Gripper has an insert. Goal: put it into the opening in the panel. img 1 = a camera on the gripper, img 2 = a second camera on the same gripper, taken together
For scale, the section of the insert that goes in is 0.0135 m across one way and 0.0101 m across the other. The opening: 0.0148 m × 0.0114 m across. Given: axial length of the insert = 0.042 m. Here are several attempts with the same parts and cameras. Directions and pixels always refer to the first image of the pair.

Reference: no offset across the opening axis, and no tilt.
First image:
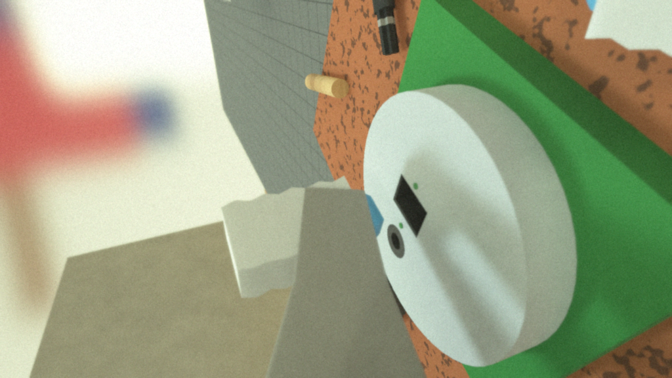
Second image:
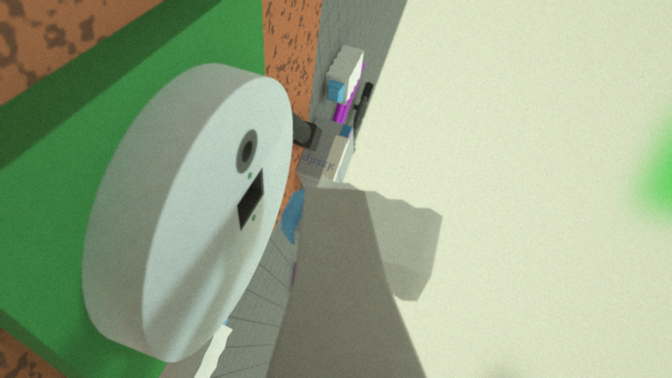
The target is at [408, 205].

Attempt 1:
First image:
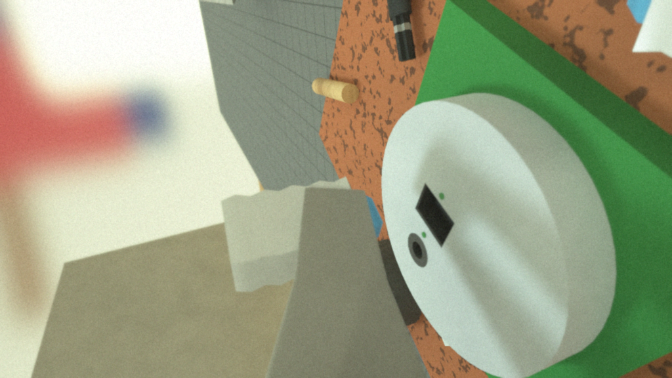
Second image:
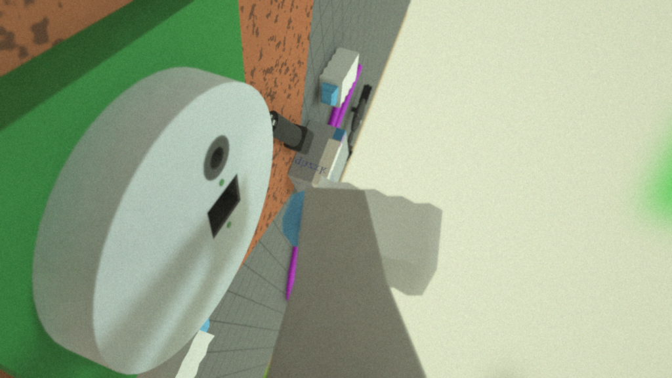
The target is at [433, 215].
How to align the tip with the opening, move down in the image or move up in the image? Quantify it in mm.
4.3 mm down

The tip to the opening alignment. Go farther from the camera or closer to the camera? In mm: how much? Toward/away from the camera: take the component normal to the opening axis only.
2.3 mm closer

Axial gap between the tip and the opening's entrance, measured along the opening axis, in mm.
17.1 mm

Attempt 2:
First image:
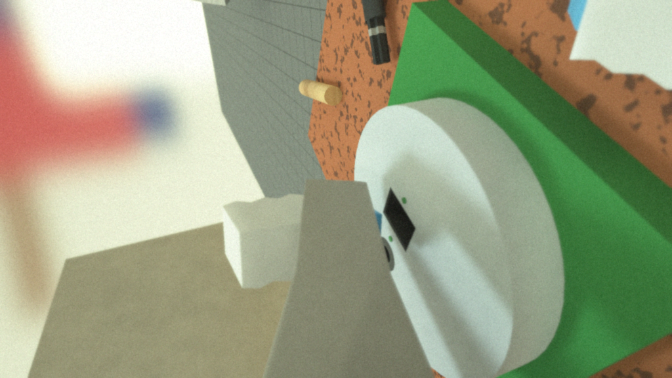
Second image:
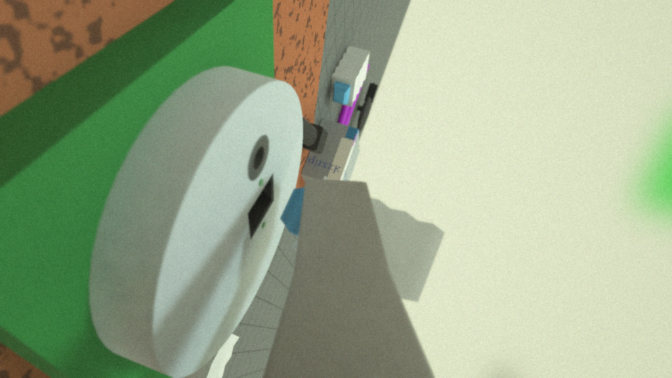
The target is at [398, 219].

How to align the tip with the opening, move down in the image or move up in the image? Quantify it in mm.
1.8 mm down

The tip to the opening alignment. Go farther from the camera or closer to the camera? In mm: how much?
2.1 mm closer

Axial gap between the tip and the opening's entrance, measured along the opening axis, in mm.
6.7 mm

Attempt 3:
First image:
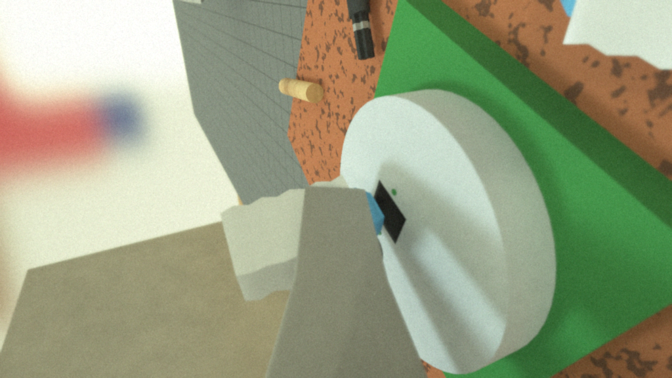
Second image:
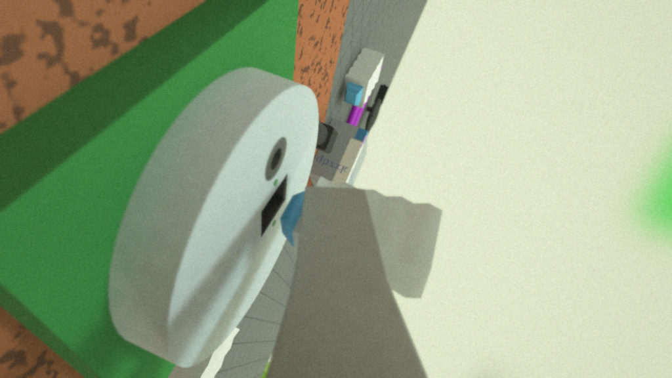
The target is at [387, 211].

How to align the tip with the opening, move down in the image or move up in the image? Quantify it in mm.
1.0 mm down

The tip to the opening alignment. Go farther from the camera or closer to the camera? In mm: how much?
1.4 mm farther

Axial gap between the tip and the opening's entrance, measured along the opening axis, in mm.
4.2 mm

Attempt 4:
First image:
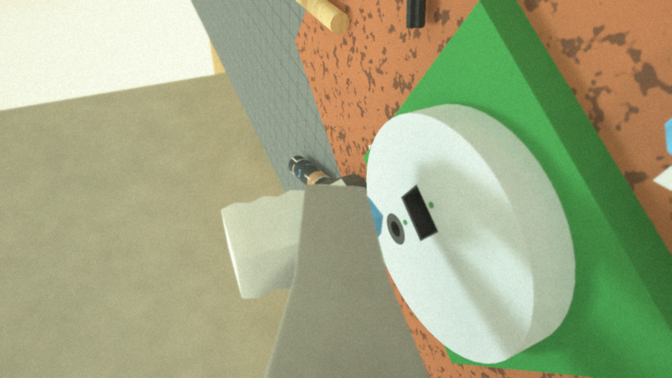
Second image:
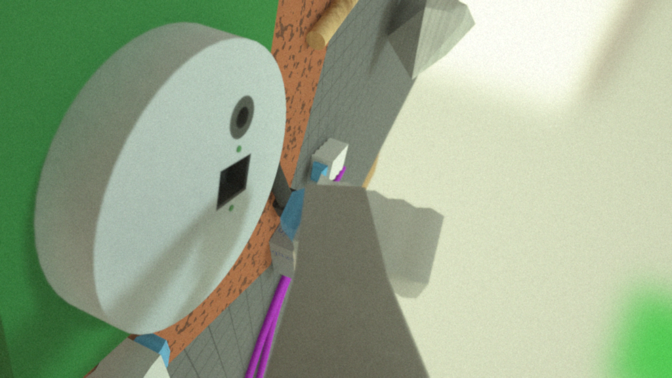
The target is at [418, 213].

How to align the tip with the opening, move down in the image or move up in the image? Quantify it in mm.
3.8 mm down

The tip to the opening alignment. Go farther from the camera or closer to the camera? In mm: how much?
4.2 mm farther

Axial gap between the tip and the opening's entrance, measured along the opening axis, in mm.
16.1 mm

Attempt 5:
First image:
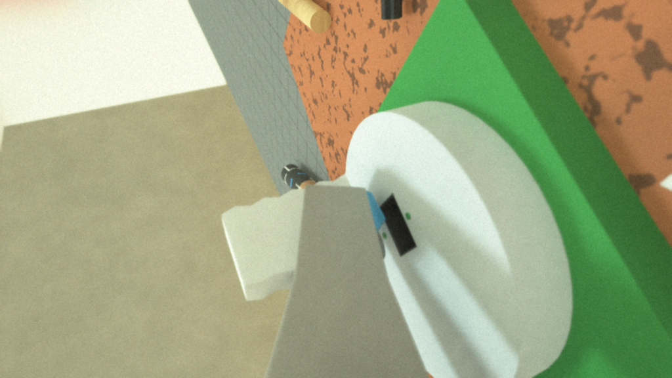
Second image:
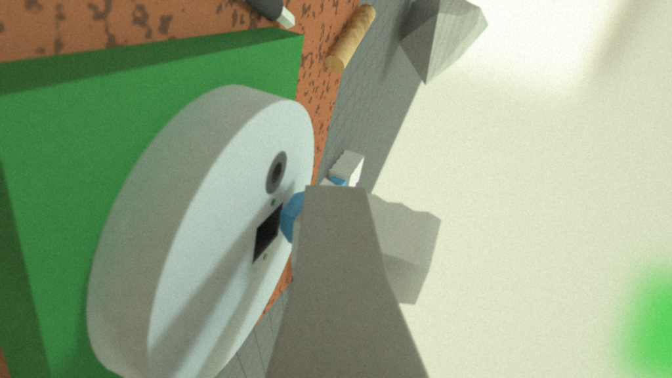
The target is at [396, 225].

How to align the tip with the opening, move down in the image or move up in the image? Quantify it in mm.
5.9 mm down

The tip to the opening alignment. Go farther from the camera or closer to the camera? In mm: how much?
5.5 mm closer

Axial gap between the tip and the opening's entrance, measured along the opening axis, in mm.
2.1 mm
